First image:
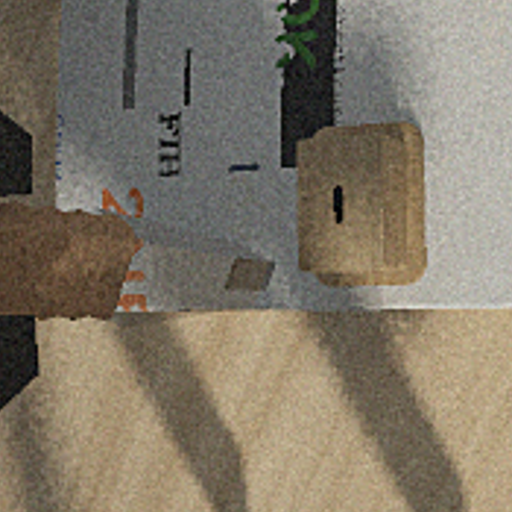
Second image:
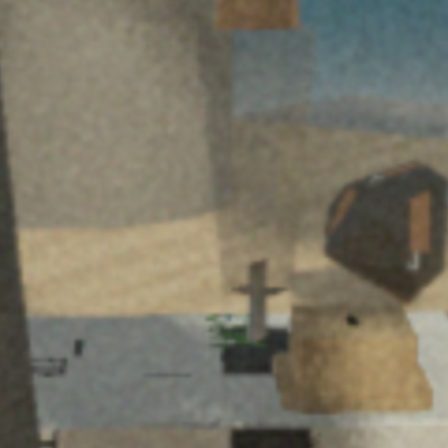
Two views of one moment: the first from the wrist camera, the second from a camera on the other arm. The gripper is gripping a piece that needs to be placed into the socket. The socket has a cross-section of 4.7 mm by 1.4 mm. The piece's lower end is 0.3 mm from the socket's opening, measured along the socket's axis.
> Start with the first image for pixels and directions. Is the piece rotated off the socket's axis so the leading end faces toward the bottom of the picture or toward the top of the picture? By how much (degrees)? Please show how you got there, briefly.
Leading end at (269, 275)
30 mm back along its center line: (117, 267)
If it were straight, that would be at (117, 286)
The difference has a component of 19.2 px toward the top of the picture
At about 9.61 px/mm, that's 19.2 / 9.61 = 2.0 mm
Its tail end leans asin(2.0 / 30) = 4° that way, so its leading end points toward the bottom of the picture
So: 4° down
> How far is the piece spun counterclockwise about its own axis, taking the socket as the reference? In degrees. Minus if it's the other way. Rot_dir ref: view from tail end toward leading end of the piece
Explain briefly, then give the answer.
Across its leading end, its midline runs from (264, 290) to (274, 260)
Matched to the socket, that would run from (269, 291) to (269, 259)
So it's rolled about 26° clockwise
So: -26
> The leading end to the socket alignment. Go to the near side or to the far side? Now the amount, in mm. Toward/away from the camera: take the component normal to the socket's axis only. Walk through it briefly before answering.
The first image: leading end at (269, 275), socket at (338, 204)
The second image: leading end at (257, 338), socket at (352, 321)
Let g be the gap along the axis, d the offset away from the first image's camera, and s the offset downward in the first image
s ≈ 8.6 mm
In the first image it looks 9.2 mm out along the axis: 0.54 g + 0.84 d - 0.04 s = 9.2
In the second image it looks -2.1 mm out along the axis: 0.97 g - 0.02 d - 0.24 s = -2.1
Solving: g = 0.2 mm, d = 11.2 mm
So: 11.2 mm to the near side
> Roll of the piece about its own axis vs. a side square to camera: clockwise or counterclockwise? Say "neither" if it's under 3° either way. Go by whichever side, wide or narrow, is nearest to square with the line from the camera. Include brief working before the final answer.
Across its leading end, its midline runs from (264, 290) to (274, 260)
Square to the camera, that would run from (268, 291) to (269, 259)
So it's rolled about 23° clockwise
So: Clockwise
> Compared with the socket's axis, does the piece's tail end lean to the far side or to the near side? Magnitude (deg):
0°
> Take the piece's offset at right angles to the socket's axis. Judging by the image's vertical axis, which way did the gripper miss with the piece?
Down
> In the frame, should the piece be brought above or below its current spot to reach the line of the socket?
Above
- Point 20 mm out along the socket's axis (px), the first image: (246, 201)
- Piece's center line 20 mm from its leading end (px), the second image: (258, 148)
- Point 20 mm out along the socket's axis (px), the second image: (356, 140)
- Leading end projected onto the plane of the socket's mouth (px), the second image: (257, 341)
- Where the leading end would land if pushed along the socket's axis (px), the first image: (270, 275)
